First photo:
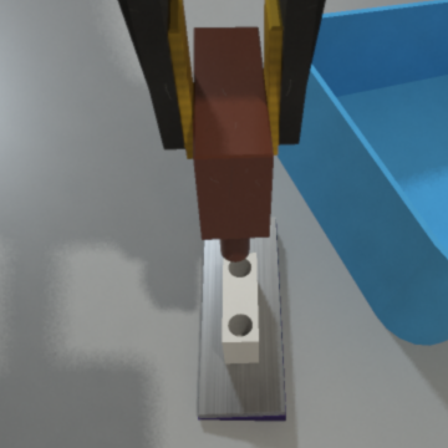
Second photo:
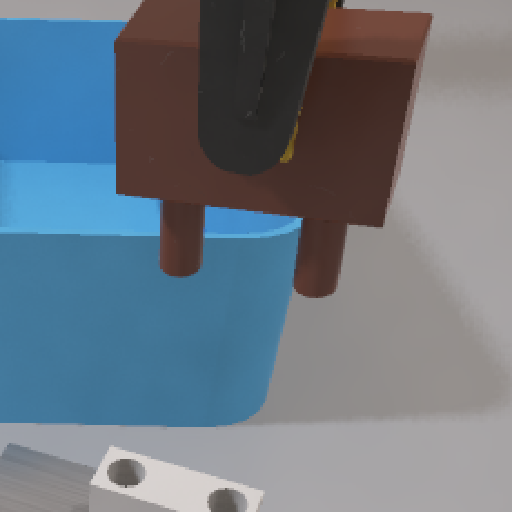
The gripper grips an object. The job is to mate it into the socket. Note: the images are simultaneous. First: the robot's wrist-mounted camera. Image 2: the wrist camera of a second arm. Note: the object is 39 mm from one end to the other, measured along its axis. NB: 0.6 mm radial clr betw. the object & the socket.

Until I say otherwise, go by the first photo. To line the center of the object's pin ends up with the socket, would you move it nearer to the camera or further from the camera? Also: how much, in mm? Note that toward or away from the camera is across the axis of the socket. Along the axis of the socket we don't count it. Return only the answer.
further, 7.0 mm

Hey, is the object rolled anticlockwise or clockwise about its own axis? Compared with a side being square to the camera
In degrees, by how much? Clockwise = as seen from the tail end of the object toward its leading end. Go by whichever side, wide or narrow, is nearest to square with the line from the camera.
anticlockwise, 1°

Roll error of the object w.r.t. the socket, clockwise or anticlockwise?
anticlockwise

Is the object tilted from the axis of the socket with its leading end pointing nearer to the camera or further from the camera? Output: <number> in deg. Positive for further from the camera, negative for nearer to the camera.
-3

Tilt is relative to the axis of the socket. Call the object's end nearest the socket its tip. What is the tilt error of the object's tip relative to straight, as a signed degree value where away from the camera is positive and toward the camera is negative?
-3°

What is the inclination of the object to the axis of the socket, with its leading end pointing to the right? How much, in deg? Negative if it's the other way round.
-1
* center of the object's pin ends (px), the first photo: [233, 216]
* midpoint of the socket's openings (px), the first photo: [240, 295]
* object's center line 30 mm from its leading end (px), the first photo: [230, 121]
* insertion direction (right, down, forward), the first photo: [-0.04, 0.56, 0.83]
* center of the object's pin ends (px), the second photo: [246, 277]
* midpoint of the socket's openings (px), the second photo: [176, 487]
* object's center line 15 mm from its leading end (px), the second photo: [254, 192]
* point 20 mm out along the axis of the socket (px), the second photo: [185, 416]
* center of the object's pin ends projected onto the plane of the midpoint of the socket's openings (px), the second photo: [209, 498]
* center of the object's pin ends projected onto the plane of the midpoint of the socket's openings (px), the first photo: [239, 314]

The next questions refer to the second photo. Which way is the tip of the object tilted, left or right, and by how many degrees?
Right, 3 degrees

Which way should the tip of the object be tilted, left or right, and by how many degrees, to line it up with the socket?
Left, 3 degrees
